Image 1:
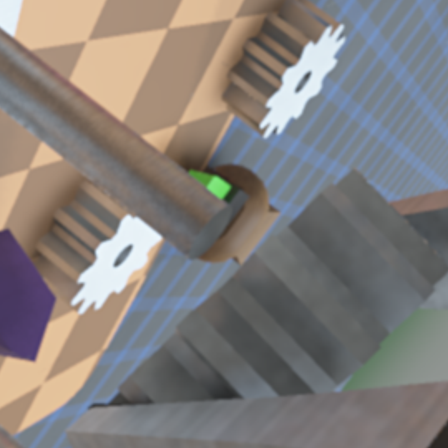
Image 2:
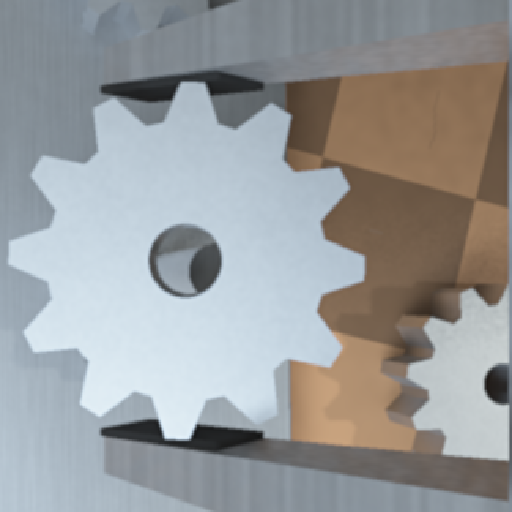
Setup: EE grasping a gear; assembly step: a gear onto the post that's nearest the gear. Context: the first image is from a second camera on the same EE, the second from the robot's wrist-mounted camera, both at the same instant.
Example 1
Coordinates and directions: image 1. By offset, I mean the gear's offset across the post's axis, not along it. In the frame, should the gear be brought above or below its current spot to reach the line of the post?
Above
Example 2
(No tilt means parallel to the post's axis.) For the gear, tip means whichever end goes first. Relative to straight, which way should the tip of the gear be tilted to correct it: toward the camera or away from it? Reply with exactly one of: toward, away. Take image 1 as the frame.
away
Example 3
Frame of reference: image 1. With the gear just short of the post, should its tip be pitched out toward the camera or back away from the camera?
Back away from the camera
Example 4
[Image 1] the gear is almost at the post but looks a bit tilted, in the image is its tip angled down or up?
its tip is angled up.
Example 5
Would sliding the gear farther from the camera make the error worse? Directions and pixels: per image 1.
Yes
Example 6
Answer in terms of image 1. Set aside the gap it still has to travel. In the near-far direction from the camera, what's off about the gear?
It's too far from the camera.
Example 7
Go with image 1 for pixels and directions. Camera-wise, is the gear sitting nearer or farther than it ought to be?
farther
